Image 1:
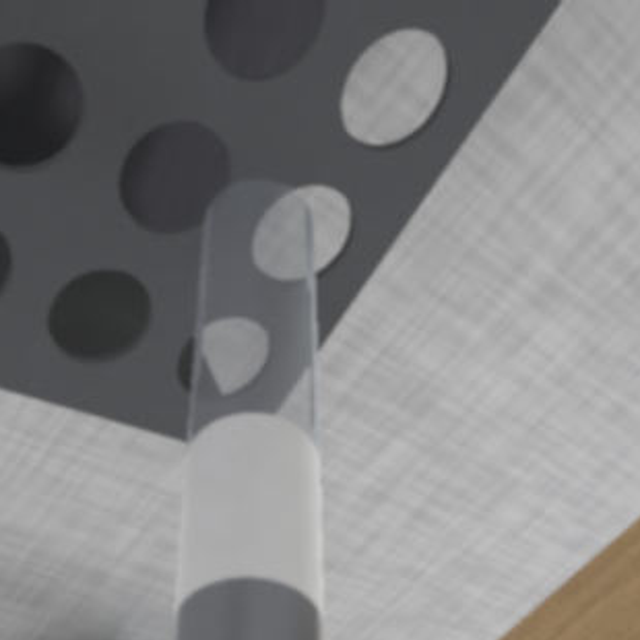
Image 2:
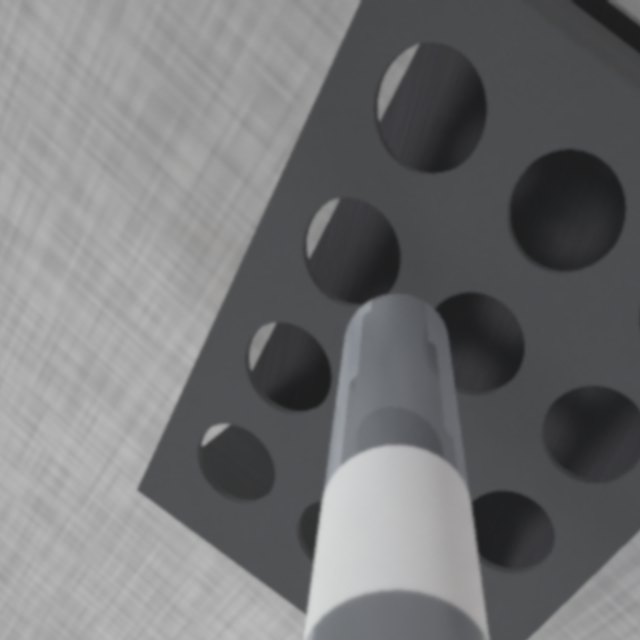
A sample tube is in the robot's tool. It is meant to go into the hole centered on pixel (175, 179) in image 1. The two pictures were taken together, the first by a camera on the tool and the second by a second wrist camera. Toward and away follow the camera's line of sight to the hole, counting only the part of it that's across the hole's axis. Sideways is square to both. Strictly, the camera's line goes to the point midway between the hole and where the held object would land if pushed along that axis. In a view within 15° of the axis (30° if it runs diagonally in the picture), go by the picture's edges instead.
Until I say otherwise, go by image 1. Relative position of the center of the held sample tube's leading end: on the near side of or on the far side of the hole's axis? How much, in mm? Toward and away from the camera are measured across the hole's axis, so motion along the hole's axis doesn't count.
Far side, 7.6 mm
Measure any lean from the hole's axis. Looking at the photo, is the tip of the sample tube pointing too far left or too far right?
It's pointing too far right.
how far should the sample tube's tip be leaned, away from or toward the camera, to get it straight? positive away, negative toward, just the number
-10°
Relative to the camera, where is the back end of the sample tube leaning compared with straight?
Toward the camera
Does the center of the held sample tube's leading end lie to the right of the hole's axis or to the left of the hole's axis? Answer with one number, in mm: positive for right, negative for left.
8.0
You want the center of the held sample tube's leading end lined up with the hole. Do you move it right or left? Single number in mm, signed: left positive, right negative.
8.0
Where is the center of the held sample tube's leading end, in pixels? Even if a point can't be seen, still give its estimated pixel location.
(259, 228)
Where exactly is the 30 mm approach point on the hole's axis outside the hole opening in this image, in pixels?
(232, 287)
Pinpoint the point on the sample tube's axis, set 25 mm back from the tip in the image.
(256, 320)
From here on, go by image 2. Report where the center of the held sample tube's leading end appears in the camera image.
(396, 343)
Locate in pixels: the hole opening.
(472, 345)
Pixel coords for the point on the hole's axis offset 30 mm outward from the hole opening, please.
(421, 406)
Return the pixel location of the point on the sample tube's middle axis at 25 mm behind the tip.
(396, 402)
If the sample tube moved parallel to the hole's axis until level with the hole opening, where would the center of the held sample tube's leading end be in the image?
(418, 323)
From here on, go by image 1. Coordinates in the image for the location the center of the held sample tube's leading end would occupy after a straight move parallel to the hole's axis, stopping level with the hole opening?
(236, 188)
